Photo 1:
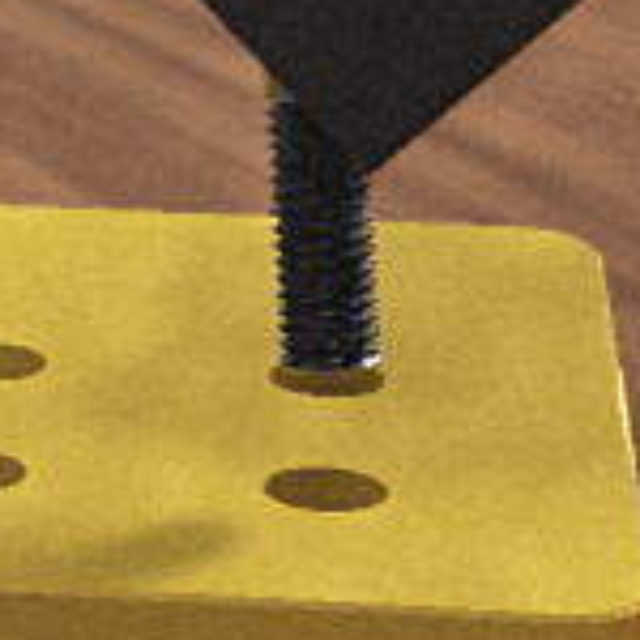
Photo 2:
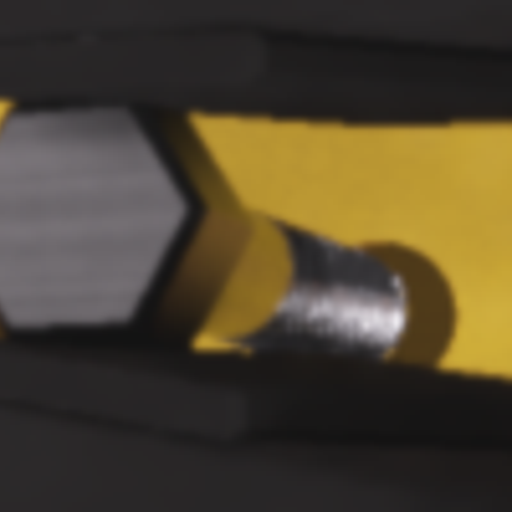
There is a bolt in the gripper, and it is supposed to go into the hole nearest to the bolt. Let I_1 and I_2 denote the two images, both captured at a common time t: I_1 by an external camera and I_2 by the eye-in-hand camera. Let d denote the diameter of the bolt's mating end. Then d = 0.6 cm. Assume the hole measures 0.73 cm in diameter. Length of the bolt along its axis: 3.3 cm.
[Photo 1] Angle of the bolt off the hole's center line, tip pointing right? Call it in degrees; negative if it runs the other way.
6

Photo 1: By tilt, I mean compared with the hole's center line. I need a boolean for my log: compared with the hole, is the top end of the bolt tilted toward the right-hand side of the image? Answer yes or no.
no

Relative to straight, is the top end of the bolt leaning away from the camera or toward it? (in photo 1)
It leans 7 degrees away from the camera.

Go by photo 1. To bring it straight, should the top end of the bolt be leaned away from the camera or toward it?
Lean it 7 degrees toward the camera.

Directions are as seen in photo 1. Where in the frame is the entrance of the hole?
(325, 489)

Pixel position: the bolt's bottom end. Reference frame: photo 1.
(331, 364)

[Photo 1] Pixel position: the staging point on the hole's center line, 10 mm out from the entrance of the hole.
(335, 327)

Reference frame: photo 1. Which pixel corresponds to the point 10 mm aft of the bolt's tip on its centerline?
(321, 194)

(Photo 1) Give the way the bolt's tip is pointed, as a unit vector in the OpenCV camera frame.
[0.10, 0.97, 0.23]

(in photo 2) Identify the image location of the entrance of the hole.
(380, 314)

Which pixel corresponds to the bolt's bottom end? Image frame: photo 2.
(345, 312)

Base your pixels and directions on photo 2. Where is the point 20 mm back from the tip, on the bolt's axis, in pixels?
(188, 258)

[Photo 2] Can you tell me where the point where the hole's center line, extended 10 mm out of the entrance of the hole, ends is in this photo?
(337, 316)

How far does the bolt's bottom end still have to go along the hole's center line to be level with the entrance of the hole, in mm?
7.6 mm

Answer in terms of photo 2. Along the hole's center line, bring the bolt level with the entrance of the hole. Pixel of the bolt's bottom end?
(378, 311)

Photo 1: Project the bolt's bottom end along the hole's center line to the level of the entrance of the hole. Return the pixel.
(323, 488)
